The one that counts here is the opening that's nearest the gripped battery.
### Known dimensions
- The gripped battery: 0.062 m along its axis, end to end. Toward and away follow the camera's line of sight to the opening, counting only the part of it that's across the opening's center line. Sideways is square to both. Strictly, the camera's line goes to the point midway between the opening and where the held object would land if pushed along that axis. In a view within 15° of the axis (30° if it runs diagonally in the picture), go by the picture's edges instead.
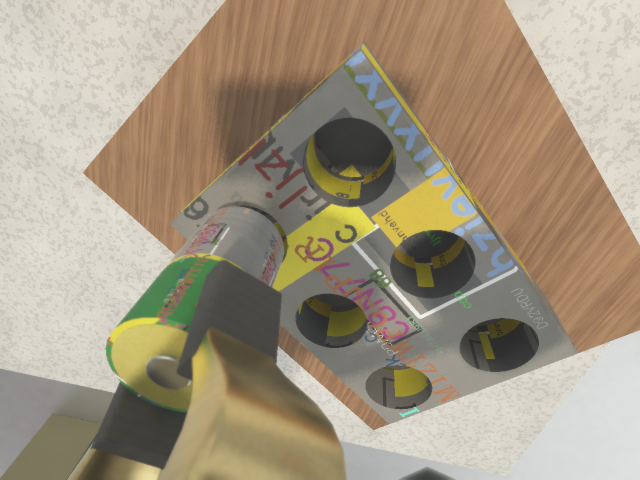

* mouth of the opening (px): x=248, y=241
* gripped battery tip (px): x=241, y=245
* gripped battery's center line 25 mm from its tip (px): x=219, y=284
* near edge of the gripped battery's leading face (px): x=260, y=212
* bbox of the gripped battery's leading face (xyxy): [199, 205, 283, 280]
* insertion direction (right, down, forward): [0.13, -0.52, 0.84]
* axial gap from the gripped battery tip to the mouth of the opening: 13.1 mm
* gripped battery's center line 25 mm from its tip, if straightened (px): x=218, y=284
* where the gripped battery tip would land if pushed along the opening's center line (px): x=251, y=228

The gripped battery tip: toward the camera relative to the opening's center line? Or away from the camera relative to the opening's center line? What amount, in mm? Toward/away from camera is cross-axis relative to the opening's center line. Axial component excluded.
6.4 mm toward
